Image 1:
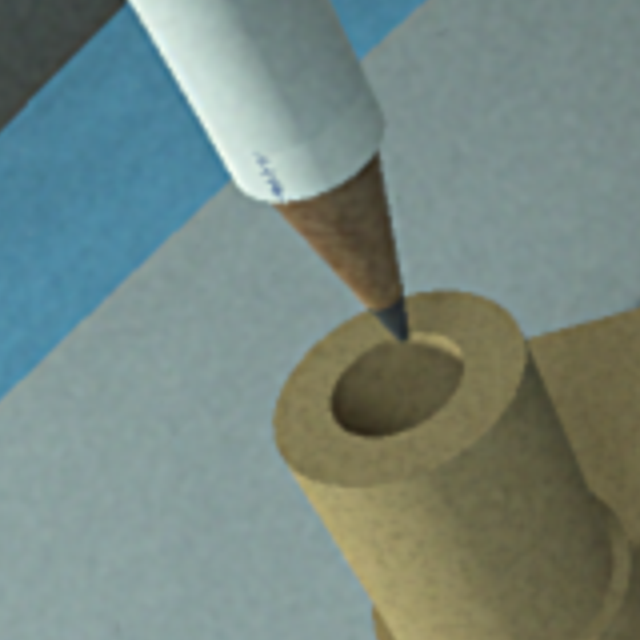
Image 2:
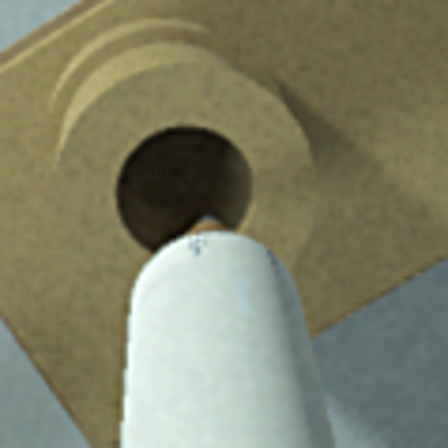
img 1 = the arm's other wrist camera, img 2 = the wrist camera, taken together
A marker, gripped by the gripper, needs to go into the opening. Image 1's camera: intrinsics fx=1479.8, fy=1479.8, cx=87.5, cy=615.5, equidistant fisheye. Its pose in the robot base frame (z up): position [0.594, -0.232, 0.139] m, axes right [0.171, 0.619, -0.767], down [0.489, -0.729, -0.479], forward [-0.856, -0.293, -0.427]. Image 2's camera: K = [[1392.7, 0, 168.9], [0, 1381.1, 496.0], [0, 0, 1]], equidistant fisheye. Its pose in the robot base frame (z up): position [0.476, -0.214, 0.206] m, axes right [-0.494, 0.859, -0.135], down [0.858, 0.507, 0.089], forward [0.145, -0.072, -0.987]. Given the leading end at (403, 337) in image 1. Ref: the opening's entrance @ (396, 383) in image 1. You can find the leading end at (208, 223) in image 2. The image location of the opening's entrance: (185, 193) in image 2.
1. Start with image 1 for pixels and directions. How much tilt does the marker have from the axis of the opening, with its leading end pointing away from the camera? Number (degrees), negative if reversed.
6

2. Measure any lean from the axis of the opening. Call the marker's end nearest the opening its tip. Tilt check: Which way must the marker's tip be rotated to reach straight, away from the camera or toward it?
The tip must be rotated 6° toward the camera.

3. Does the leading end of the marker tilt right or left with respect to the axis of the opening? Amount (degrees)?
Left, 1°
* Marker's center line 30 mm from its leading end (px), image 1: (284, 97)
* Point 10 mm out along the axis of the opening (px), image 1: (355, 309)
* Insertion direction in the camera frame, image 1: [0.50, 0.59, 0.63]
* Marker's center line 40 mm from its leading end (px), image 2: (222, 388)
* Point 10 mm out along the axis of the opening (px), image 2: (192, 212)
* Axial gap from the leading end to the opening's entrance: 0.0049 m
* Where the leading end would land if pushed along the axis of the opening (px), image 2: (204, 213)
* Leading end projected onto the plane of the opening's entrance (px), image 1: (422, 373)

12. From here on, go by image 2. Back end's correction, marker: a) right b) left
a

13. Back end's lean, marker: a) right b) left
b
